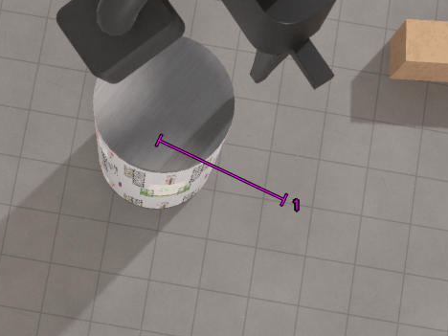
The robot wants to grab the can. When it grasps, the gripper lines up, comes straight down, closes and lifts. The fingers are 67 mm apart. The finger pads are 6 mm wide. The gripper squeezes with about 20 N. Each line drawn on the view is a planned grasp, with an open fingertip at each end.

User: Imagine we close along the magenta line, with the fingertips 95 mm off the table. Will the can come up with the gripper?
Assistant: No
